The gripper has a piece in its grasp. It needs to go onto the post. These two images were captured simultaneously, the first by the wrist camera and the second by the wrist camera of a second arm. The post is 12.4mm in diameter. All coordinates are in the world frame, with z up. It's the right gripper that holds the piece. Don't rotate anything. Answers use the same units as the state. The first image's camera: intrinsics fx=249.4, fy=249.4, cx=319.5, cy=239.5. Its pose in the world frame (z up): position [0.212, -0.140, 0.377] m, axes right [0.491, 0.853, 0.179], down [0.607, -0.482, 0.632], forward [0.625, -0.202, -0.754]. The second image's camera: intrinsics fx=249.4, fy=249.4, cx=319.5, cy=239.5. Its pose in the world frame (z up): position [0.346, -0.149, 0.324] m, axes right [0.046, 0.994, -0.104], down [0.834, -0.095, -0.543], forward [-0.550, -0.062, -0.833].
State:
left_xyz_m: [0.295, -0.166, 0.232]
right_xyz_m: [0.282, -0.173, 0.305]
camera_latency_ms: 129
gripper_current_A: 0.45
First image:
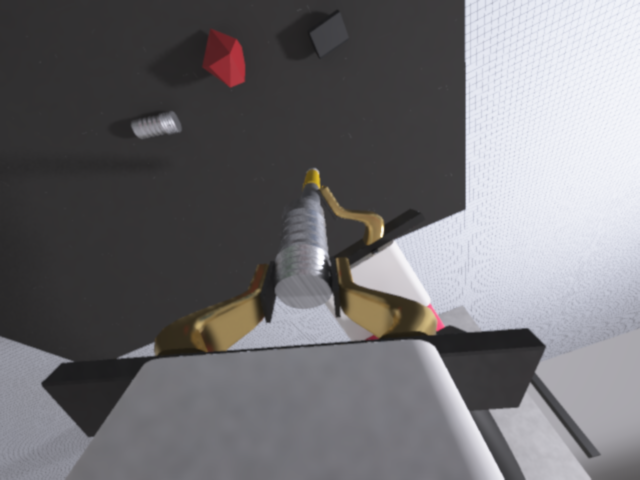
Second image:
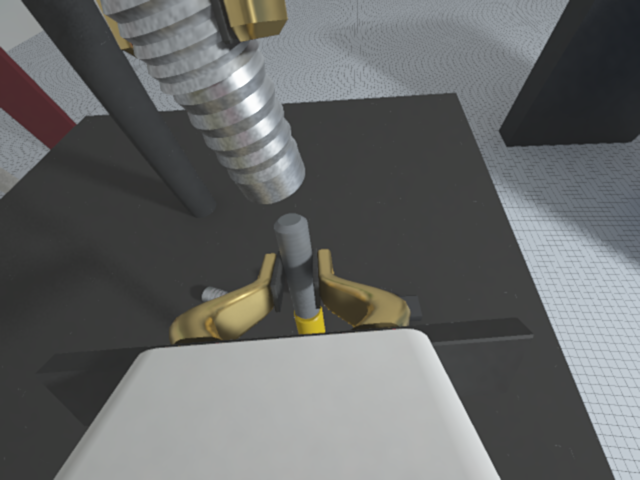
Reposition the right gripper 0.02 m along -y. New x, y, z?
[0.282, -0.193, 0.305]
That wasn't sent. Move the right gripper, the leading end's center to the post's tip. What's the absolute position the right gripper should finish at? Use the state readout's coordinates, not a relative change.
[0.288, -0.170, 0.291]
